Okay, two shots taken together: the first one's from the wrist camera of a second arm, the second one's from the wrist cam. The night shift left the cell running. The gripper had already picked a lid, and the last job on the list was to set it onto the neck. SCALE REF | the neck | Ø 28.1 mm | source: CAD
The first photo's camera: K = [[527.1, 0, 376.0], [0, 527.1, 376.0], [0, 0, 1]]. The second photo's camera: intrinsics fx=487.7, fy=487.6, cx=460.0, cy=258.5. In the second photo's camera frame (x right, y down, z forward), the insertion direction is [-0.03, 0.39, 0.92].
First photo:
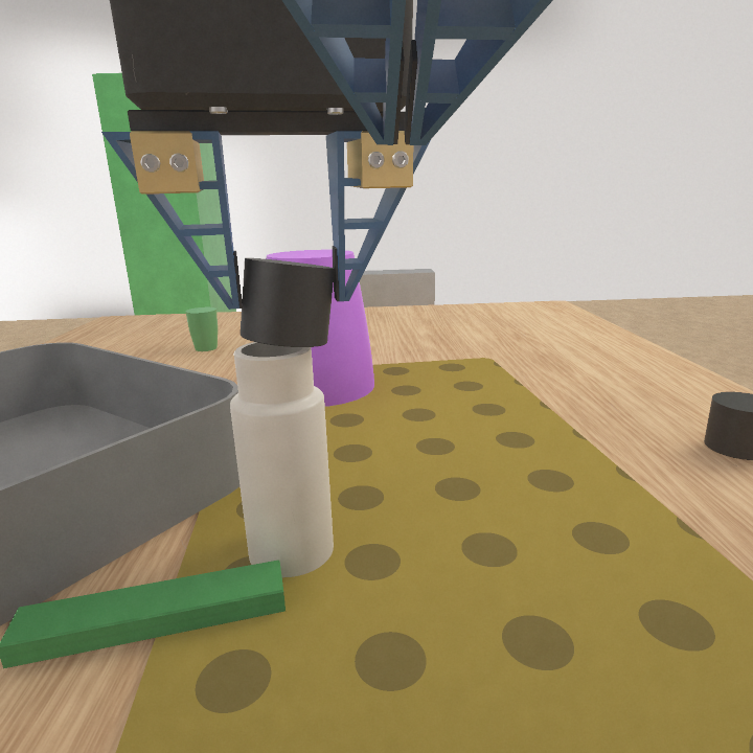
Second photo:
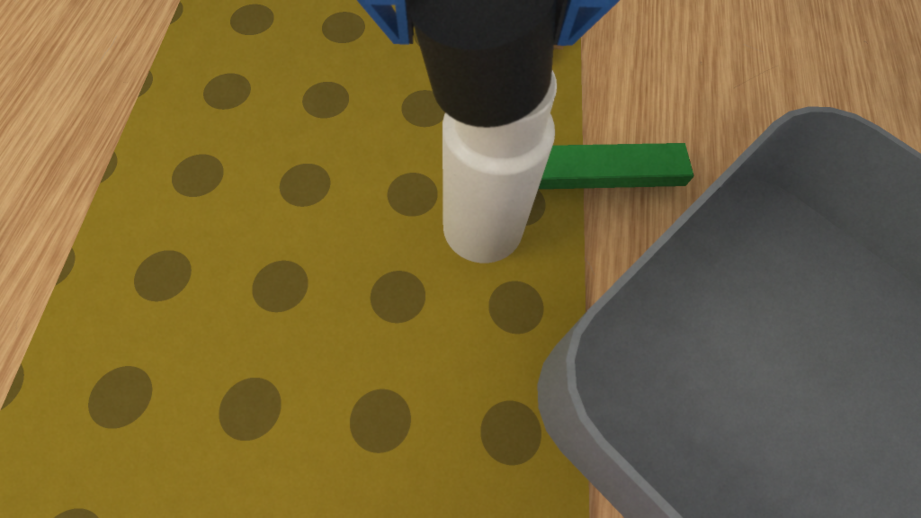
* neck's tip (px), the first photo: x=272, y=348
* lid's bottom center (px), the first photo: x=284, y=338
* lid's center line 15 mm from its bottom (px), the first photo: x=287, y=298
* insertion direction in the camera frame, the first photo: [0.03, 0.95, 0.32]
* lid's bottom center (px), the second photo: x=490, y=77
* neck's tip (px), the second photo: x=506, y=80
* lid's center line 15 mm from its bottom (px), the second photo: x=486, y=34
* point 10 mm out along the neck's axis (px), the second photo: x=510, y=52
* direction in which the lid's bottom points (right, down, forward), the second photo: [0.13, 0.33, 0.93]
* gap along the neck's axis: 2.9 mm
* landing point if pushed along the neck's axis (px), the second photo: x=489, y=84
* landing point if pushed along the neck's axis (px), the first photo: x=284, y=346
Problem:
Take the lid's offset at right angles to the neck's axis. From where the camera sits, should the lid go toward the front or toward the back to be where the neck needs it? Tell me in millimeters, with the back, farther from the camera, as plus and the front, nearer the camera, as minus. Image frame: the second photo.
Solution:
+2.2 mm
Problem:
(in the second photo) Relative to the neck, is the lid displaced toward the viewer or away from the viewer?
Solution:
Toward the viewer
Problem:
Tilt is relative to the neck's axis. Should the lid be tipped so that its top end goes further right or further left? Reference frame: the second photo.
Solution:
right
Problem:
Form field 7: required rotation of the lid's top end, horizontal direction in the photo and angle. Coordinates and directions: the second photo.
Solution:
Right, 9°
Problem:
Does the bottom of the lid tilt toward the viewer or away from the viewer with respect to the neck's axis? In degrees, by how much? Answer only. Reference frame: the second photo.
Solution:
away, 5 degrees
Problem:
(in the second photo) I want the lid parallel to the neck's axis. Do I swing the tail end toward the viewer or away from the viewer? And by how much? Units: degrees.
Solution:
away, 5 degrees
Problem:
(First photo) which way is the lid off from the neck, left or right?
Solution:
right
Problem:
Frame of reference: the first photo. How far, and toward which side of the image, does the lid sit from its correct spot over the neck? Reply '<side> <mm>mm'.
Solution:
right 4.5mm
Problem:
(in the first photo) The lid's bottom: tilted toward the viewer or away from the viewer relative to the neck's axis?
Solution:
toward
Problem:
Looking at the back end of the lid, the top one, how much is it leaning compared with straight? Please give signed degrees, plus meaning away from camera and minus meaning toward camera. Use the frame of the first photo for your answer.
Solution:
+4°
